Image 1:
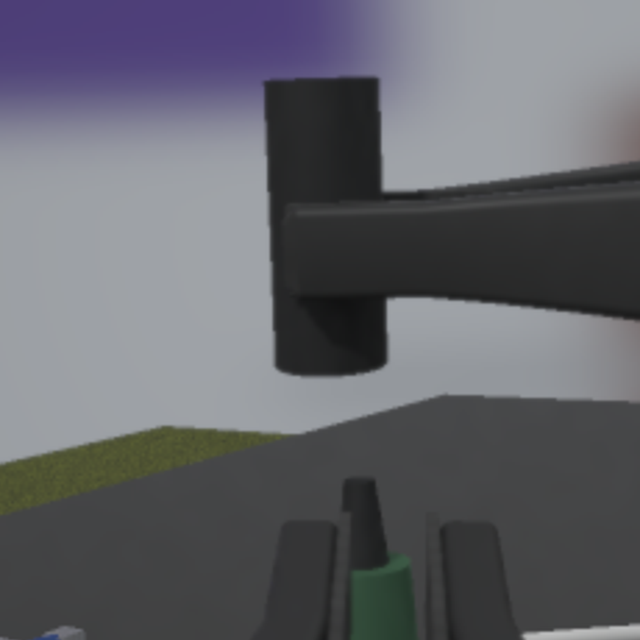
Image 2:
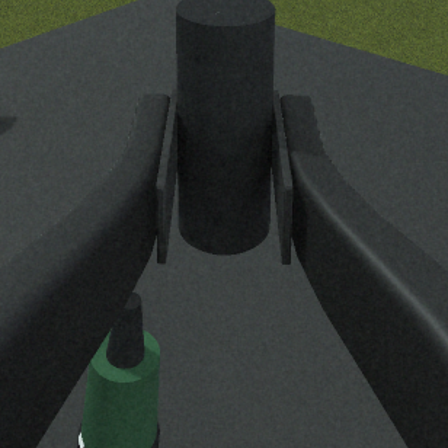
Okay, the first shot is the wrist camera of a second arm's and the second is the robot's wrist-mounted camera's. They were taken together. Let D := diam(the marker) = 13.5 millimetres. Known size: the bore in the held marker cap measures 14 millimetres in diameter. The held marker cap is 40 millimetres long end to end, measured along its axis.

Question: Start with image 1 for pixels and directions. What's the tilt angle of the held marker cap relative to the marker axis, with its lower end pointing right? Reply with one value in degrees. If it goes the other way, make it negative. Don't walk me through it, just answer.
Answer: -1
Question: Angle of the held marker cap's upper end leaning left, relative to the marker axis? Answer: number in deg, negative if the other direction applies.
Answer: -1
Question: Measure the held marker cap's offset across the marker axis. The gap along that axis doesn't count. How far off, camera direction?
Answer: 15.4 mm too far from the camera.
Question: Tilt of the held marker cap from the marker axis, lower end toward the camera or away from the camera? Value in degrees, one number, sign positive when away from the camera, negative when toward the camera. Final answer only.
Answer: 5
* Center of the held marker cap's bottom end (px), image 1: (331, 365)
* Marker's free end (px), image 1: (359, 479)
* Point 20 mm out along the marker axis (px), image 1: (350, 324)
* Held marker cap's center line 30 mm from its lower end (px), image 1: (324, 151)
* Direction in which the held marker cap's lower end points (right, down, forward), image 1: [0.03, 1.00, 0.09]
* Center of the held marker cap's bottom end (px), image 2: (224, 224)
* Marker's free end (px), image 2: (129, 300)
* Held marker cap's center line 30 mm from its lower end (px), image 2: (225, 65)
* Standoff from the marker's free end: 13.1 mm
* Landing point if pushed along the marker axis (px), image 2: (217, 290)
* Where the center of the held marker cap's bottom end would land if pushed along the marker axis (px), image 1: (336, 458)
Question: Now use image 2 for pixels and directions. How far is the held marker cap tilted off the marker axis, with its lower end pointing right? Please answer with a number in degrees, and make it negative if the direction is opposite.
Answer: 5
